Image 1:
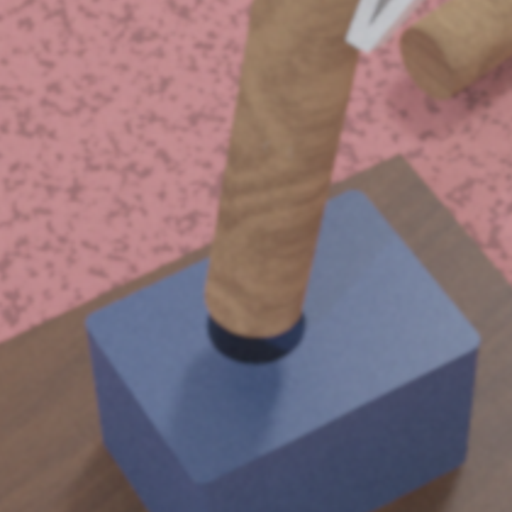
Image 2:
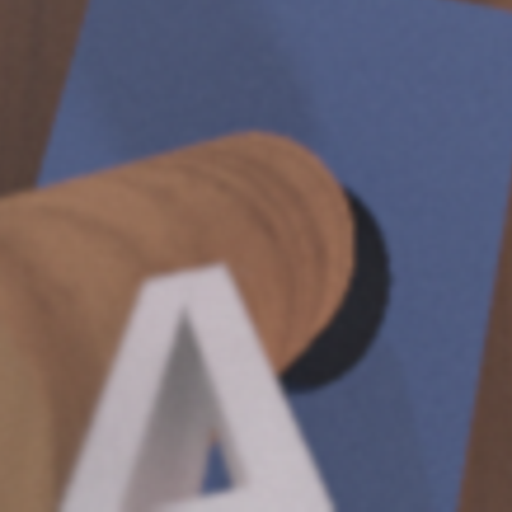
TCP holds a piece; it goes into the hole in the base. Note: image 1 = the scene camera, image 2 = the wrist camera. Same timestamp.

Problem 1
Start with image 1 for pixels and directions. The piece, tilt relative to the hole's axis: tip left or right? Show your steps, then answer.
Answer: Tip at [253, 297]
50 mm back along its center line: [290, 112]
If it were straight, that would be at [247, 119]
The difference has a component of 42.9 px right
At about 5.76 px/mm, that's 42.9 / 5.76 = 7.4 mm
Its back end leans asin(7.4 / 50) = 9° that way, so its tip points left
Final answer: Left
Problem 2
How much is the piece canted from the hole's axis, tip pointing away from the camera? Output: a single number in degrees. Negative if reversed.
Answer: -2
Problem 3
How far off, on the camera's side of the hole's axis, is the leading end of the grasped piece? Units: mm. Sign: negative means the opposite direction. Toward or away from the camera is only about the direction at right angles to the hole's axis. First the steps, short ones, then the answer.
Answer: Tip at [253, 297], hole at [256, 324]
Gap along the axis ≈ 13.4 mm
Pushed straight in, it lands at [255, 339]
Its miss has a component of 15.0 px toward the camera
Scale that way ≈ 4.03 px/mm
Offset = 15.0 / 4.03 = 3.7 mm
Final answer: 3.7
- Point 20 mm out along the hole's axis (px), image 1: [254, 261]
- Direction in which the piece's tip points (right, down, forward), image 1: [-0.11, 0.56, 0.82]
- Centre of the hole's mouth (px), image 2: [291, 280]
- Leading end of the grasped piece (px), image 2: [250, 244]
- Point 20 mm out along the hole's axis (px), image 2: [270, 274]
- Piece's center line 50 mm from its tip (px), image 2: [108, 331]
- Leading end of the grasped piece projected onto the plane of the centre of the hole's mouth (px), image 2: [266, 250]
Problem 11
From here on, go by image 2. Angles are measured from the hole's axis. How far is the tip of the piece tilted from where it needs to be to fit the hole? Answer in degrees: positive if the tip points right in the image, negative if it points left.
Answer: +4°
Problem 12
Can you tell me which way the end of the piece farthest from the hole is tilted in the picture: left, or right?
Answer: Left
